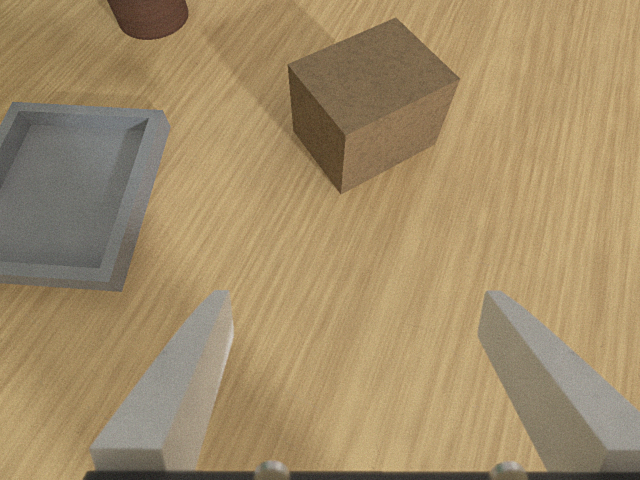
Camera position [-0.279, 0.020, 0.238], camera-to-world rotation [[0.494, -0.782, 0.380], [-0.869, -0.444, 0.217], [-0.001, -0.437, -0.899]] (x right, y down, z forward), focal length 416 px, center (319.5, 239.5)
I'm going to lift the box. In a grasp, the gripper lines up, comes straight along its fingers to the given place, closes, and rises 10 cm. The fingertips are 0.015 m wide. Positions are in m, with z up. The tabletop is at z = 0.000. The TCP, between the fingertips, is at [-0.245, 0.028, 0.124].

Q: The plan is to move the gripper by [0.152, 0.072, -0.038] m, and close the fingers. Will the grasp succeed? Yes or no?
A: No

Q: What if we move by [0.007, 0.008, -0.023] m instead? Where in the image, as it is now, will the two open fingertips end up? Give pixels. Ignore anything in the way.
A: [237, 301] and [442, 302]
